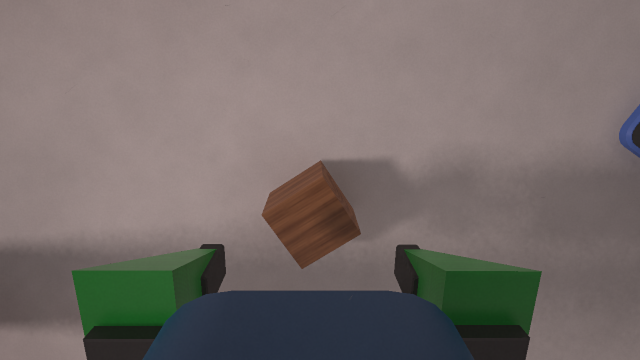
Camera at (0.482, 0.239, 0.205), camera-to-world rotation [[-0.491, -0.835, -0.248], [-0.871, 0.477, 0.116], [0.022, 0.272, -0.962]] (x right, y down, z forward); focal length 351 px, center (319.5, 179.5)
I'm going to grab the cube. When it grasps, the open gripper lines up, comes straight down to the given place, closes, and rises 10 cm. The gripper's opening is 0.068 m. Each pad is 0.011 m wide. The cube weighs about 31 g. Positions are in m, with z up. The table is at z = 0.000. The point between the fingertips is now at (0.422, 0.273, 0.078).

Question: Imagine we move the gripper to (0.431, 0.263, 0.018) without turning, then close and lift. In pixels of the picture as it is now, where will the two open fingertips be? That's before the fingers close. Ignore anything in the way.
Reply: (257, 186) and (379, 187)

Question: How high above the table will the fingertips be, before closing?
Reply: 0.018 m

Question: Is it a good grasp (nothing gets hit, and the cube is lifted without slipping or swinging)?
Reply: Yes.
